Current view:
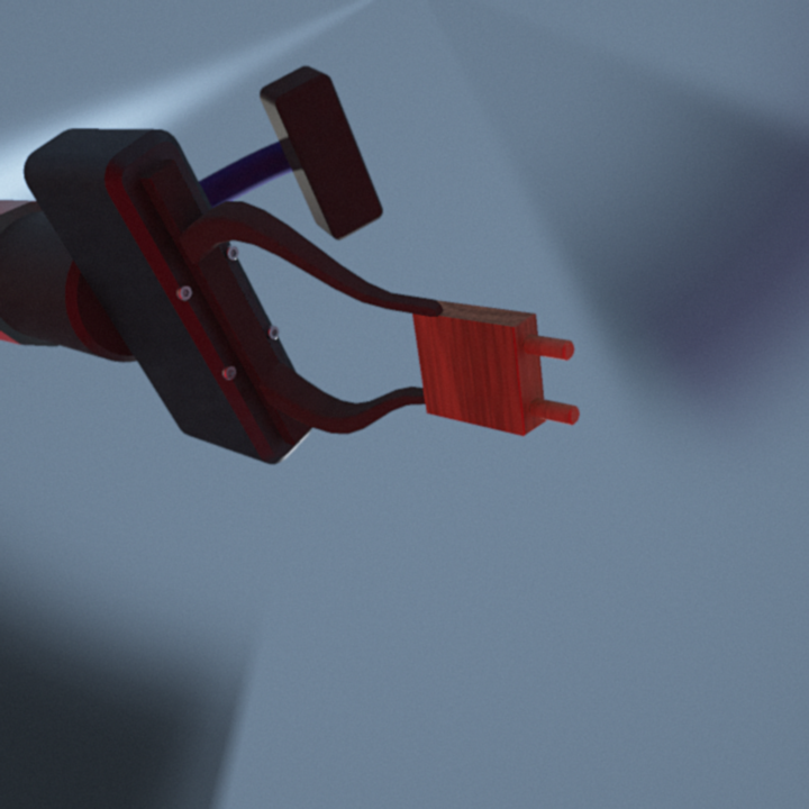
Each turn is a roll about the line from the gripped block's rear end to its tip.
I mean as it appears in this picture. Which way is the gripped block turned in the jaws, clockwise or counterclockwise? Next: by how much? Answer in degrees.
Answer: Clockwise, 18 degrees

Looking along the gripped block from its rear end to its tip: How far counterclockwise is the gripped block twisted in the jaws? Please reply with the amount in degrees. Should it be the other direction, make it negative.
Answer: 18

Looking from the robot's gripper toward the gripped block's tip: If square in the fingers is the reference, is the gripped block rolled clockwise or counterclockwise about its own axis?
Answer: Counterclockwise

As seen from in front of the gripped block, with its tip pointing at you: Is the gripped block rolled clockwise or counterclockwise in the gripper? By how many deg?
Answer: Clockwise, 18 degrees
